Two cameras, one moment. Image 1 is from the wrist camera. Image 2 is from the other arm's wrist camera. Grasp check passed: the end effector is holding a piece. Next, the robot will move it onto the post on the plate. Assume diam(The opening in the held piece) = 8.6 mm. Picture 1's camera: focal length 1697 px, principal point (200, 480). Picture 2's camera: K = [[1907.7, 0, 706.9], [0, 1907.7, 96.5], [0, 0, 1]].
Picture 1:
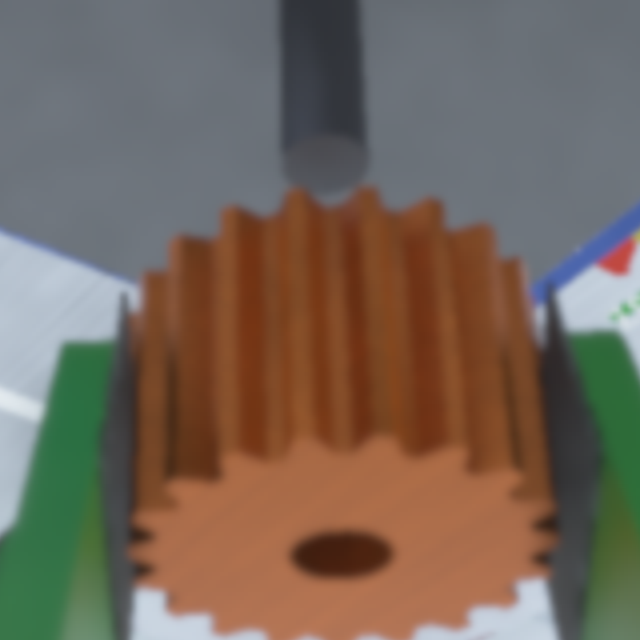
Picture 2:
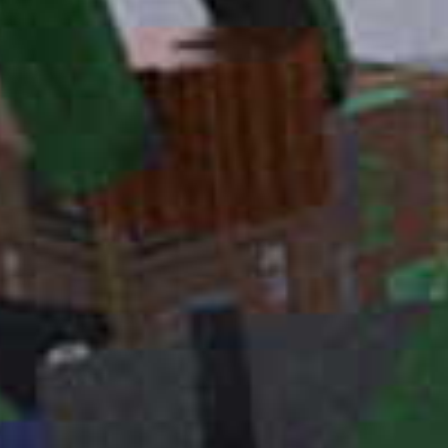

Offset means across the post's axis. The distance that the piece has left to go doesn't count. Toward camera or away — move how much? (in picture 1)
2.3 mm toward the camera.
